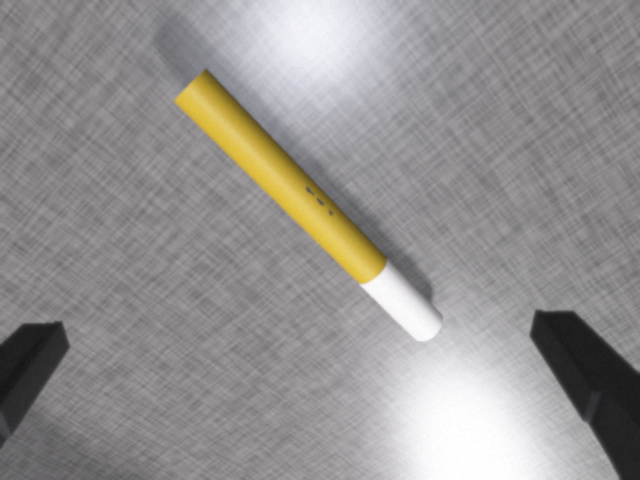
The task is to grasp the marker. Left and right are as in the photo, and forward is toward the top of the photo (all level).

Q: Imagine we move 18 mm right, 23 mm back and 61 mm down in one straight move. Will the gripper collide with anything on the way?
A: No

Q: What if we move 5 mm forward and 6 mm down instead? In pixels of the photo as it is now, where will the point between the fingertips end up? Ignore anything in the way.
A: (300, 294)

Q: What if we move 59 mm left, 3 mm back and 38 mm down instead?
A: (108, 261)

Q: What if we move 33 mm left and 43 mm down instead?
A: (197, 243)

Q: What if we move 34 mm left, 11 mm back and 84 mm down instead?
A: (219, 220)
